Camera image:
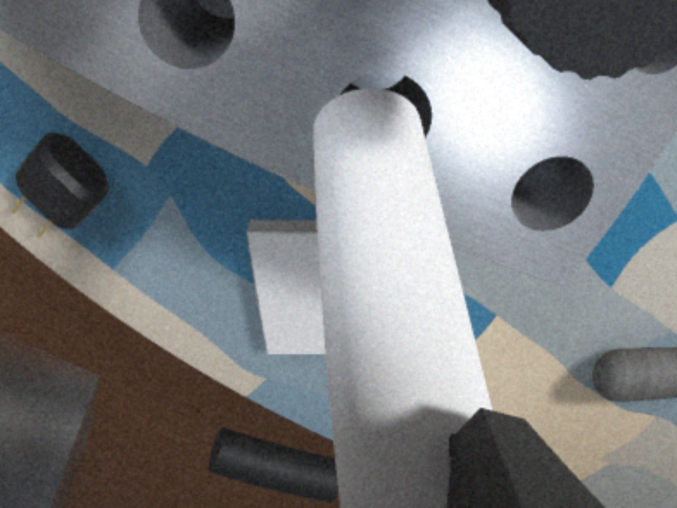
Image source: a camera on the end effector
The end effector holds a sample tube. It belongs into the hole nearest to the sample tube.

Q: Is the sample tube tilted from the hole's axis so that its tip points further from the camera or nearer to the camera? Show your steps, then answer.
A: If it were straight, the sample tube would be seen about 25° from end-on
It's seen about 43° from end-on
Its rear end leans 43 - 25 = 18° further from the camera, so its tip points nearer to the camera
=> Nearer
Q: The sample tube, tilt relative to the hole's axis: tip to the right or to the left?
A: Left
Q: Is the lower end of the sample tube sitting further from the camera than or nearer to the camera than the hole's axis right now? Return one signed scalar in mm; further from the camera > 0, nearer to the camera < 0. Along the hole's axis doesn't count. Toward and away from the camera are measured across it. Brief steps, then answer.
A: Tip at (366, 126), hole at (383, 117)
Gap along the axis ≈ 10.6 mm
Pushed straight in, it lands at (364, 103)
Its miss has a component of 16.4 px nearer to the camera
Scale that way ≈ 4.82 px/mm
Offset = 16.4 / 4.82 = 3.4 mm
=> -3.4
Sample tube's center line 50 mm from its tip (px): (410, 408)
